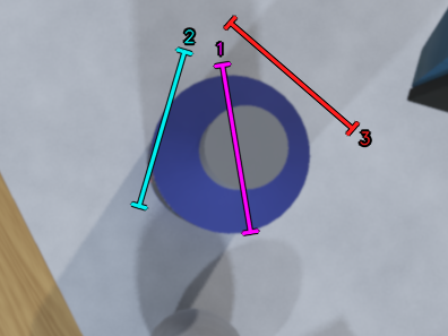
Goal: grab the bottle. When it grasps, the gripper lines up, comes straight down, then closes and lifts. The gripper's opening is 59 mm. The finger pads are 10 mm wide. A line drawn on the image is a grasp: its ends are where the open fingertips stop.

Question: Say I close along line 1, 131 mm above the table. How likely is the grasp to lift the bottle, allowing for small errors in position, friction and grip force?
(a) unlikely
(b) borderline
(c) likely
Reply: c
